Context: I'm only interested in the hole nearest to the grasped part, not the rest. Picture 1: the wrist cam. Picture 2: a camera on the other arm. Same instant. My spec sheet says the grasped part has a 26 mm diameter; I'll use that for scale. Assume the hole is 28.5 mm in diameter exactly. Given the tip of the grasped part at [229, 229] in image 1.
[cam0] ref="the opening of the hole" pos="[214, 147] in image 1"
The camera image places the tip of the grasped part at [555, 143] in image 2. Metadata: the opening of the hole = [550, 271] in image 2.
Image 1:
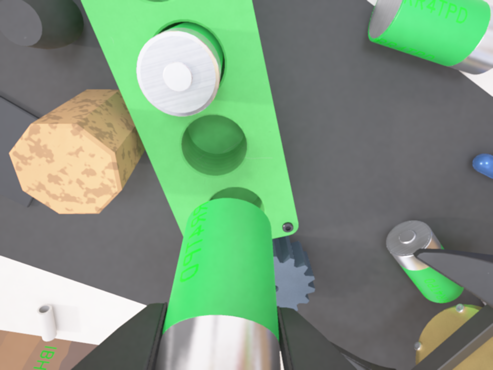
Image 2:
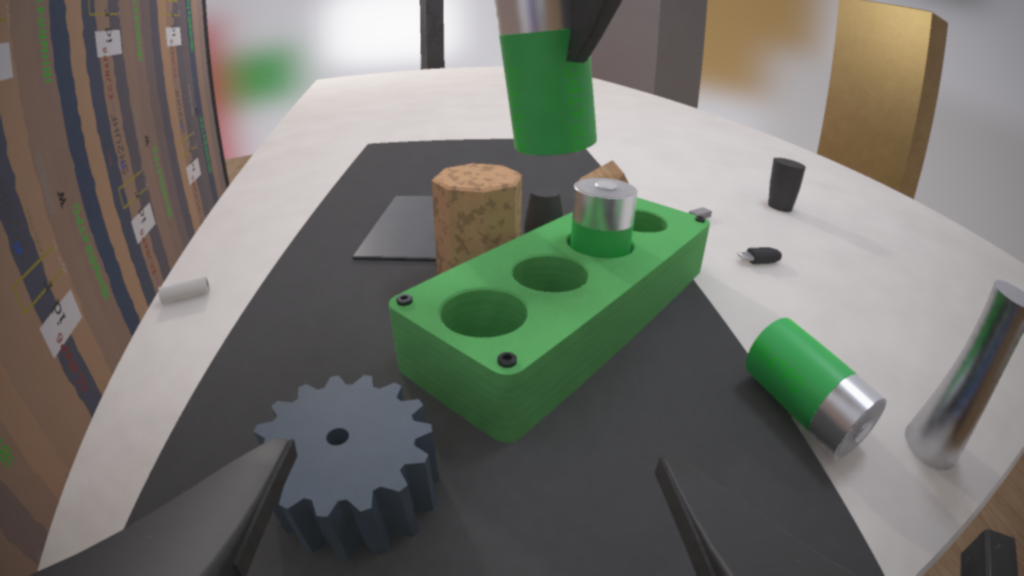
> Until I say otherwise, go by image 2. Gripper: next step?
Tilt the grasped part's tail end 8 deg to the right and 3 deg further from the camera, pivoting on its tip. Move the grasped part 9 mm further from the camera. Then push it straight in.
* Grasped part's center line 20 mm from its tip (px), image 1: [224, 285]
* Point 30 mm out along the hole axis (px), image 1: [210, 180]
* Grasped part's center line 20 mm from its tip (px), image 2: [549, 81]
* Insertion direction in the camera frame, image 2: [-0.01, 0.86, 0.51]
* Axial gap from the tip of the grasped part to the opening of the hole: 51 mm
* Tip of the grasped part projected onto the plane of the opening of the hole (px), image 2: [548, 283]
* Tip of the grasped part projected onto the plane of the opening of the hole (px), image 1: [229, 159]
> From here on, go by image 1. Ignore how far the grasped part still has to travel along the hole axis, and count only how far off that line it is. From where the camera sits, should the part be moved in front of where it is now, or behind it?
in front
